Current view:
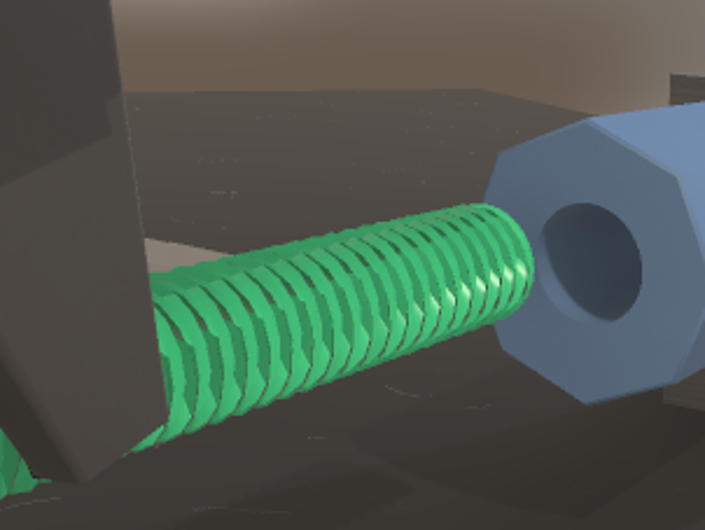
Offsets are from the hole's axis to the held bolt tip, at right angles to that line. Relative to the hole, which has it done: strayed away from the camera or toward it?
away
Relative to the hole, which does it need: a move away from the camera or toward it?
toward
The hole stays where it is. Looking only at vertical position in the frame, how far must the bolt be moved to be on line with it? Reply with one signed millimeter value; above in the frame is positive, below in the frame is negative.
-5.6 mm
